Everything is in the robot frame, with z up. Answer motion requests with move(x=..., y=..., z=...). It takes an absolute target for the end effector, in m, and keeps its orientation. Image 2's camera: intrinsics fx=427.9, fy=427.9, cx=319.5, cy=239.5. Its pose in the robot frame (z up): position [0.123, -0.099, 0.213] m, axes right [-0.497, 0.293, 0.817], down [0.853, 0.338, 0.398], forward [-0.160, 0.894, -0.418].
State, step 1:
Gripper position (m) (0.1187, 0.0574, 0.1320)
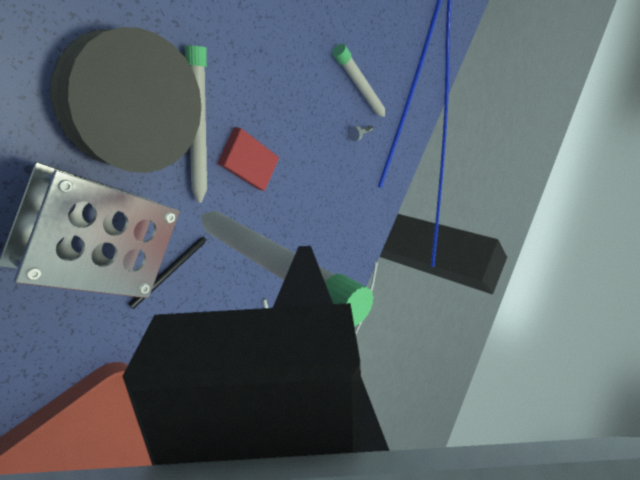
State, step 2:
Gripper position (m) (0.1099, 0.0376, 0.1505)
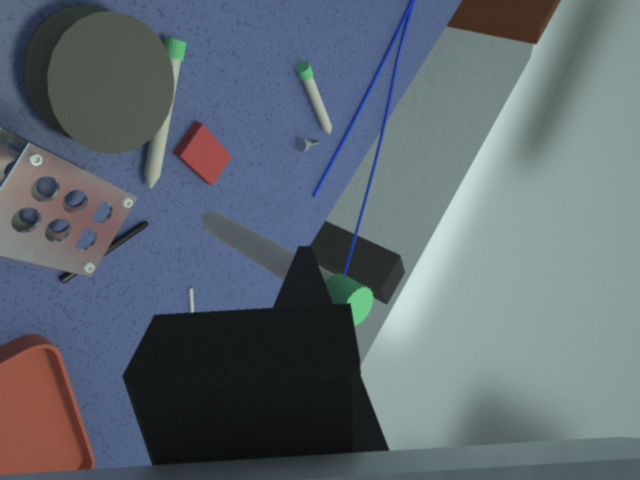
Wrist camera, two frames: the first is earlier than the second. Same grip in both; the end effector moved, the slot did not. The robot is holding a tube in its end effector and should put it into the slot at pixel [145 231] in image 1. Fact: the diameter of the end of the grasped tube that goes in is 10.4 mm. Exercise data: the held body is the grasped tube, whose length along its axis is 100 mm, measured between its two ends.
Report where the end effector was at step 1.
(0.1187, 0.0574, 0.1320)
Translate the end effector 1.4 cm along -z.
move(x=0.1099, y=0.0376, z=0.1365)
